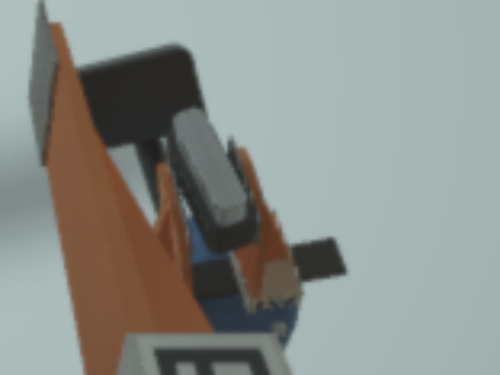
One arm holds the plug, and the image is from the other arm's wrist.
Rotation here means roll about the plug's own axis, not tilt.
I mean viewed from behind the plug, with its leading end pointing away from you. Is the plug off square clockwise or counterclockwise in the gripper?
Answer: Clockwise
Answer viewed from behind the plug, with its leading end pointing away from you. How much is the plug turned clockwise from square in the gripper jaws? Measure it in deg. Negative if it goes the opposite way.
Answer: 8
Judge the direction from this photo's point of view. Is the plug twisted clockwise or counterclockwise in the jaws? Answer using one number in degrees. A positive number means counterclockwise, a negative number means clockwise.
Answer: 8
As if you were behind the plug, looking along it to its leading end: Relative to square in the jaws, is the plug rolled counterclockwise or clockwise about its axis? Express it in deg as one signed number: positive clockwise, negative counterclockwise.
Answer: 8
